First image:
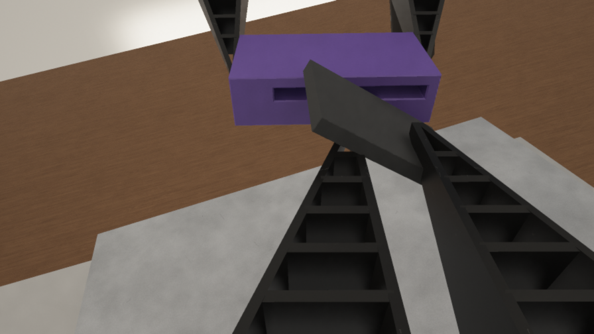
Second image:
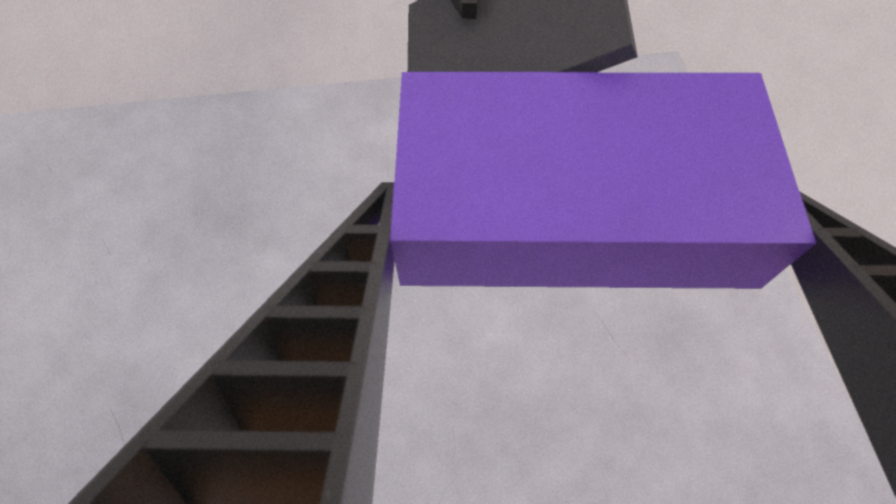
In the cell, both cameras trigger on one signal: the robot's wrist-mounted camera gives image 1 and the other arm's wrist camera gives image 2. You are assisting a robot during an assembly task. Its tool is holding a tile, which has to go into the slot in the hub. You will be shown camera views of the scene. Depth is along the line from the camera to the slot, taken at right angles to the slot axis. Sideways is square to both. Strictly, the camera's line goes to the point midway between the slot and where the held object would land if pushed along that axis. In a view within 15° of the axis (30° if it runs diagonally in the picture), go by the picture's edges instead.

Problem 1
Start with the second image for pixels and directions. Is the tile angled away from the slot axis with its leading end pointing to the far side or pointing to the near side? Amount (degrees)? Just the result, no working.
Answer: Far side, 4 degrees

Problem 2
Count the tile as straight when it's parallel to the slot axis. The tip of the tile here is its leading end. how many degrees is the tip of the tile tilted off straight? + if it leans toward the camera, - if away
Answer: -4°

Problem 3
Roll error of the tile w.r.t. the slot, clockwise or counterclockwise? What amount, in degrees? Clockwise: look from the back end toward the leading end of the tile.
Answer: Clockwise, 31 degrees

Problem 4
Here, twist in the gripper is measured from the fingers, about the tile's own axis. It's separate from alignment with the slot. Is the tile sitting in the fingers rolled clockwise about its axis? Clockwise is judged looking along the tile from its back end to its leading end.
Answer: Yes

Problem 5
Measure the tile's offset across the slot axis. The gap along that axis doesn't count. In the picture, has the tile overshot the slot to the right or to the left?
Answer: It has overshot to the left.

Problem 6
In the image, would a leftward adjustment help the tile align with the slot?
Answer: No

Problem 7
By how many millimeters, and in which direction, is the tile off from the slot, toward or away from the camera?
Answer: 1 mm away from the camera

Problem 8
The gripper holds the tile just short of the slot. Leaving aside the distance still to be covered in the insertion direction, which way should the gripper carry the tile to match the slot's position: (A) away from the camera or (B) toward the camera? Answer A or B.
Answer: B
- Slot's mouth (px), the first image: (350, 93)
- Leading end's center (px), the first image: (371, 100)
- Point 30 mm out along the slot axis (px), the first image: (361, 138)
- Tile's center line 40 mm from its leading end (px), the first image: (396, 157)
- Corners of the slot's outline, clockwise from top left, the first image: (273, 88), (427, 86), (424, 98), (274, 101)
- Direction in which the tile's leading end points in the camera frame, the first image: [-0.04, -0.58, 0.81]
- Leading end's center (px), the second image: (512, 97)
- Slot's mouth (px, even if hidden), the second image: (547, 93)
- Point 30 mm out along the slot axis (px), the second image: (540, 7)
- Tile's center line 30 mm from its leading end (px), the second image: (505, 5)
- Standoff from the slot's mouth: 1 mm
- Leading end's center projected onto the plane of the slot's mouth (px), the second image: (512, 101)
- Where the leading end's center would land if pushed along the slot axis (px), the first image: (370, 99)
